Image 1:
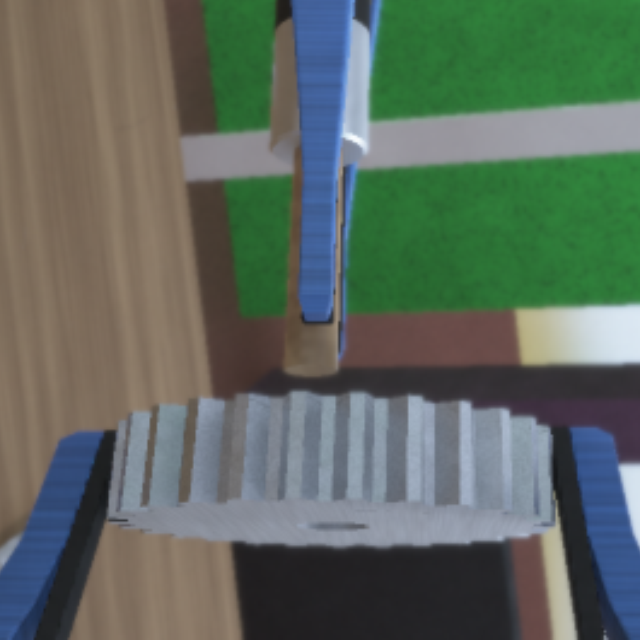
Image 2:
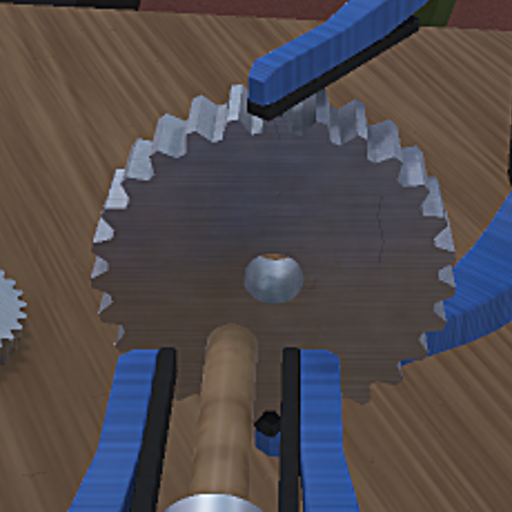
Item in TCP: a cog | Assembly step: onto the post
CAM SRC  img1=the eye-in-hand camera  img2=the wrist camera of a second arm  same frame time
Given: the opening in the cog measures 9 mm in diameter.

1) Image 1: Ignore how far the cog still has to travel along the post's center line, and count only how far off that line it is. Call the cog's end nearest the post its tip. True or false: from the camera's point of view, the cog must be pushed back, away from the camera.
True
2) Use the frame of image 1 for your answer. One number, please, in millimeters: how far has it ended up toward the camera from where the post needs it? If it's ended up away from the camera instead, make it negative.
+6.0 mm
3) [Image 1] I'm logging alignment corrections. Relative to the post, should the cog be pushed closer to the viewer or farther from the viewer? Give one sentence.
It should be pushed farther from the viewer.
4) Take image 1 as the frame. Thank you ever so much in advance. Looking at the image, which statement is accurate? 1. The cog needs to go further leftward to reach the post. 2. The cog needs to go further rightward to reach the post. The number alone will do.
1
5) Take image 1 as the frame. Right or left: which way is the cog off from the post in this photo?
It's off to the right.
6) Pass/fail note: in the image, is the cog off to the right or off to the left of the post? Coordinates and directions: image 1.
Off to the right
